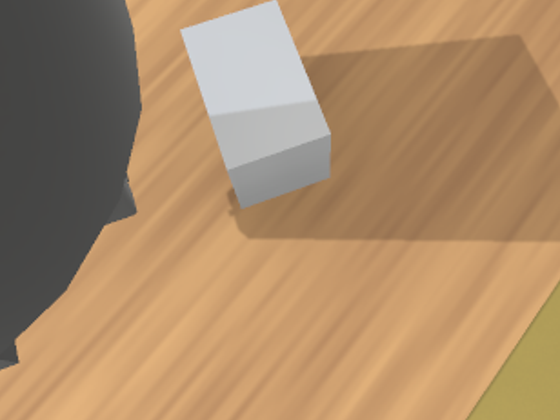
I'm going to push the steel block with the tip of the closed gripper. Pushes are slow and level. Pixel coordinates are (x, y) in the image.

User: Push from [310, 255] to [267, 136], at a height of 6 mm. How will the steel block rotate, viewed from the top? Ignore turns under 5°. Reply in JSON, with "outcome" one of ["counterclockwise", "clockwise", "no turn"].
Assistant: {"outcome": "no turn"}
